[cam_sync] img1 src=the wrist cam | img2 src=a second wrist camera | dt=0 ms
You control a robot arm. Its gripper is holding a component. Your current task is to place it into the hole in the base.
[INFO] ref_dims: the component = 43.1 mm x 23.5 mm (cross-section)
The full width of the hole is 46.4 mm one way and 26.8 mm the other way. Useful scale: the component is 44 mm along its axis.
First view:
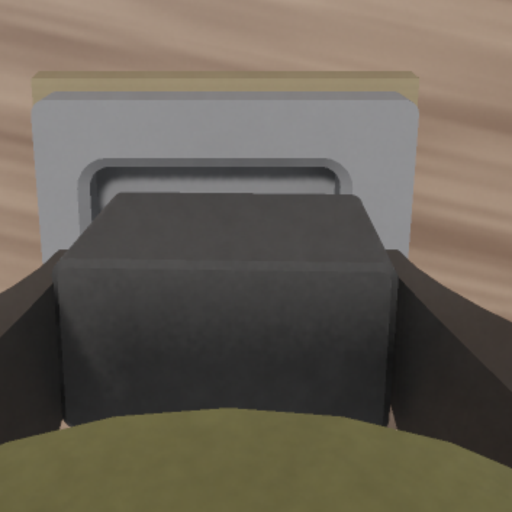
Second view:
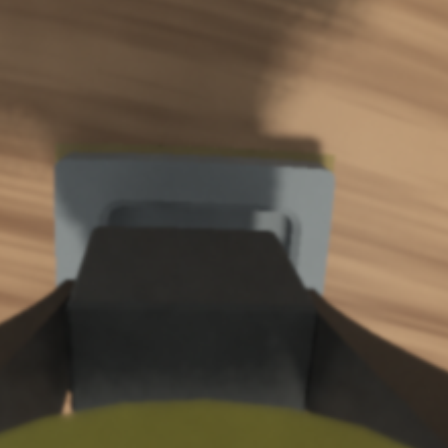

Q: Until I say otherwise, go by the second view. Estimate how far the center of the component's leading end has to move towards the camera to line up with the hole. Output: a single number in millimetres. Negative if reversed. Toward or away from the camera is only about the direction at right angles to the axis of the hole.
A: -0.4

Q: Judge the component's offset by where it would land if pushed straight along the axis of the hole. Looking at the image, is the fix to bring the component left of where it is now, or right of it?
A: The fix is to bring it right.

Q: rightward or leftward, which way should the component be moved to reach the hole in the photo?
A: rightward

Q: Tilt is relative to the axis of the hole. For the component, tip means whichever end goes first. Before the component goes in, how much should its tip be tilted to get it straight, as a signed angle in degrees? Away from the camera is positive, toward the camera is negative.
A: +2°

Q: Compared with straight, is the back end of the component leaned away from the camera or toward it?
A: Away from the camera

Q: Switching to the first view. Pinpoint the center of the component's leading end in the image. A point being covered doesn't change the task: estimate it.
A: [236, 258]

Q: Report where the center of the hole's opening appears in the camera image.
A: [215, 239]

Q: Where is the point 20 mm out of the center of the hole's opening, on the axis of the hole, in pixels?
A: [213, 274]

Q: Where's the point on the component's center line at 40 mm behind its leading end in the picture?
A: [224, 339]

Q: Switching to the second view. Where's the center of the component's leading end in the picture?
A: [183, 274]

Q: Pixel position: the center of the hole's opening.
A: [198, 262]

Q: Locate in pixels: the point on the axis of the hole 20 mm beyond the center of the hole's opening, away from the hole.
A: [199, 290]

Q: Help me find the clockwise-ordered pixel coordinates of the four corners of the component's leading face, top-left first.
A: [94, 228], [273, 233], [265, 317], [96, 314]

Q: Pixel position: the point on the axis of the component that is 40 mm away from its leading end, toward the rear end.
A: [191, 355]

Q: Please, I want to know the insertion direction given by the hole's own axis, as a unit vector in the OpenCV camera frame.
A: [0.00, -0.38, 0.92]

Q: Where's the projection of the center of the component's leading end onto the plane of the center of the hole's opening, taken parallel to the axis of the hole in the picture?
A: [183, 261]

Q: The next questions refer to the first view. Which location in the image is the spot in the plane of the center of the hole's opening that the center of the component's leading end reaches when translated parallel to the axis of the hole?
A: [235, 241]
